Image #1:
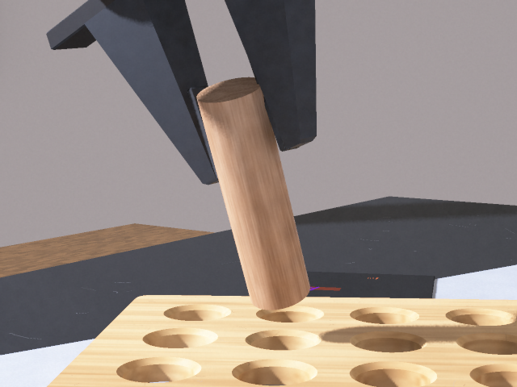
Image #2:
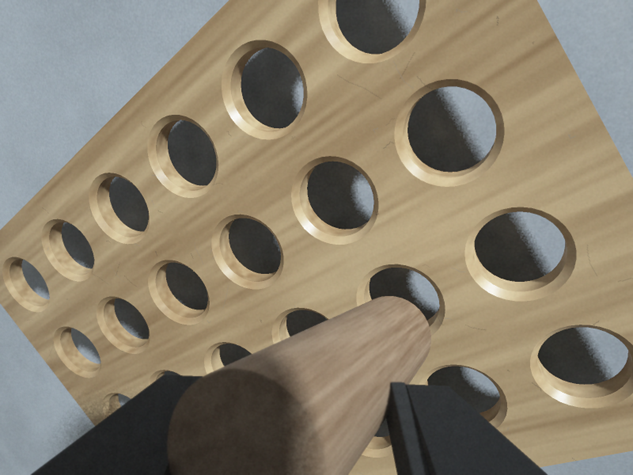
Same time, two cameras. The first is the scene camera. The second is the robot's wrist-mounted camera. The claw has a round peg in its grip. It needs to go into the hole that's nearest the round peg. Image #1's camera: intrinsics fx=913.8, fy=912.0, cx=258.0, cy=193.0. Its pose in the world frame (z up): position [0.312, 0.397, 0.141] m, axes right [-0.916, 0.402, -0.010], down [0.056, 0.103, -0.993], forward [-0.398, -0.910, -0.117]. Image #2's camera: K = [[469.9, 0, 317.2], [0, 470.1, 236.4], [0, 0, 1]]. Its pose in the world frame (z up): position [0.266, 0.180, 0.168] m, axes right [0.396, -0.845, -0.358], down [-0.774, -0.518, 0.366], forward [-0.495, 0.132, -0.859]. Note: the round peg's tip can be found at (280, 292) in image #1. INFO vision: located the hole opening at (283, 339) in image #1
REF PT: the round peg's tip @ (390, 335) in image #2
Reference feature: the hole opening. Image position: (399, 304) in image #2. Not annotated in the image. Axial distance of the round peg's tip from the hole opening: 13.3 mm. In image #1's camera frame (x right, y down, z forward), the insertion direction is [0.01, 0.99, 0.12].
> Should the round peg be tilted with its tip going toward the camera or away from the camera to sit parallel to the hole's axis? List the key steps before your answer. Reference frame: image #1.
If it were straight, the round peg would be seen about 77° from end-on
It's seen about 59° from end-on
Its tail end leans 77 - 59 = 18° toward the camera, so its tip points away from the camera
Final answer: toward

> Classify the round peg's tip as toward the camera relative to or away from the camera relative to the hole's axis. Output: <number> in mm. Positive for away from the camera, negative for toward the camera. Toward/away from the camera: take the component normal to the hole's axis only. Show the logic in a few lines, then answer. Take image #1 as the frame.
Image #1: tip at (280, 292), hole at (283, 339)
Image #2: tip at (390, 335), hole at (399, 304)
Let g be the gap along the axis, d the offset away from image #1's camera, and s the offset to the right in image #1
s ≈ -0.7 mm
In image #1 it looks 13.0 mm out along the axis: 0.96 g + 0.27 d = 13.0
In image #2 it looks 0.9 mm across the axis (right is positive): 0.82 d - 0.57 s = 0.9
Solving: g = 13.4 mm, d = 0.6 mm
Final answer: 0.6

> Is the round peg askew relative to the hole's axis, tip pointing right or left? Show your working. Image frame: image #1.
Tip at (280, 292)
50 mm back along its center line: (239, 130)
If it were straight, that would be at (278, 114)
The difference has a component of 38.1 px left
At about 3.75 px/mm, that's 38.1 / 3.75 = 10.2 mm
Its tail end leans asin(10.2 / 50) = 12° that way, so its tip points right
Final answer: right
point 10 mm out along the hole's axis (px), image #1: (282, 304)
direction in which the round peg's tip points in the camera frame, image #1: [0.22, 0.88, 0.41]
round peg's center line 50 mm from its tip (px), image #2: (292, 417)
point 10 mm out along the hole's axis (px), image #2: (389, 326)
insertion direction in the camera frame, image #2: [0.36, -0.37, 0.86]
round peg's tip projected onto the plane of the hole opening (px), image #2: (403, 305)
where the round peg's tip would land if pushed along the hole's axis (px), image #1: (280, 338)

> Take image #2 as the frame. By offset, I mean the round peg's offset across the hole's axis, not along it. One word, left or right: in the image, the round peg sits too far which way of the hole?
right

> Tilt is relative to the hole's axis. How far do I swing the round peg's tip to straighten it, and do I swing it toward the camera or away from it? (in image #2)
20°, toward the camera
